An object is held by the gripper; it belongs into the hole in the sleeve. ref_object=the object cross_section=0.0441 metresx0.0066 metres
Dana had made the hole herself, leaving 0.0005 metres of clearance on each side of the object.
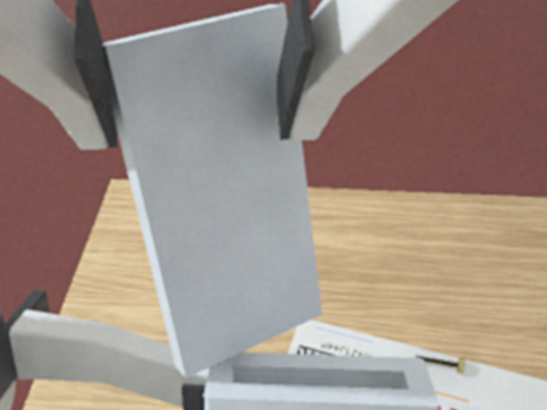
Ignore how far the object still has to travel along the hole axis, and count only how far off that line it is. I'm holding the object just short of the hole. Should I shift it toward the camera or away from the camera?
I should shift it toward the camera.

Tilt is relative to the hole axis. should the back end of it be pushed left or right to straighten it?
right

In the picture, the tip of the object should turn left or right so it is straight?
left

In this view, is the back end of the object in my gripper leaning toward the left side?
Yes

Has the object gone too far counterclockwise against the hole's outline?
Yes

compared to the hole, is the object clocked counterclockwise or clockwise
counterclockwise

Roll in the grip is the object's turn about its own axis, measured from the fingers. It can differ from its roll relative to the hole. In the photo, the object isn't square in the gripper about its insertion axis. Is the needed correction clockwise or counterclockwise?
Clockwise

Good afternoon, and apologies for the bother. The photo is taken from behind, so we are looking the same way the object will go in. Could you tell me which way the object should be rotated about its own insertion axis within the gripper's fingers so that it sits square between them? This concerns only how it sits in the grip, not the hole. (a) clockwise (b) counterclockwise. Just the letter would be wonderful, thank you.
a

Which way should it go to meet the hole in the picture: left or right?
Right

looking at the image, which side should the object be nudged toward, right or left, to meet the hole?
right

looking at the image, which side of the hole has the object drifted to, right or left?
left
